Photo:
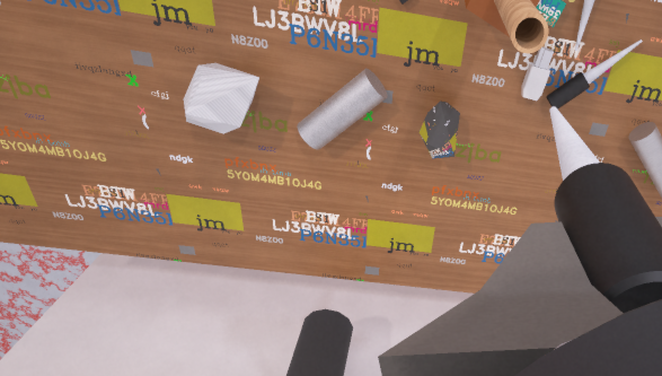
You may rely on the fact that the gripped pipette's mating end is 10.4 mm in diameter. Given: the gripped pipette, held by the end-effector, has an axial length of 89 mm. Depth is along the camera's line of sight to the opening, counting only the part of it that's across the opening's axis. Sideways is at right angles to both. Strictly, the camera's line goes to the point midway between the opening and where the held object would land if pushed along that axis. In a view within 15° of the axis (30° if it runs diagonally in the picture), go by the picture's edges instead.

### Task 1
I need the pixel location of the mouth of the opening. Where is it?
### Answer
(529, 33)
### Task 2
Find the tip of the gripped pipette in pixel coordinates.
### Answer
(553, 110)
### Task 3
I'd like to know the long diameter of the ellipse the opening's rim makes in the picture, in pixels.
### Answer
32
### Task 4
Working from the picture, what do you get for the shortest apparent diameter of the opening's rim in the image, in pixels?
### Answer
28
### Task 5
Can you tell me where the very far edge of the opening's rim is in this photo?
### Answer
(536, 46)
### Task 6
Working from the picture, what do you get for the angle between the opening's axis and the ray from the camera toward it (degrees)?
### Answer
15.1
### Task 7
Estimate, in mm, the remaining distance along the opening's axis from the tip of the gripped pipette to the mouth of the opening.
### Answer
82.8 mm
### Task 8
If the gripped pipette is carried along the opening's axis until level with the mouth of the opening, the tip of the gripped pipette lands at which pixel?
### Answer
(518, 40)
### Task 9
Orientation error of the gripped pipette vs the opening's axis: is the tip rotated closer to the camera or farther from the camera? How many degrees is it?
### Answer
2.6 deg farther
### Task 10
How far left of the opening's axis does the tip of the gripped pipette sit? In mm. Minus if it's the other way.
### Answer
5.1
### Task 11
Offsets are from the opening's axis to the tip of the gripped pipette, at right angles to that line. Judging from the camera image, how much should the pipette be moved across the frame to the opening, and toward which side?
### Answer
5.1 mm toward the right
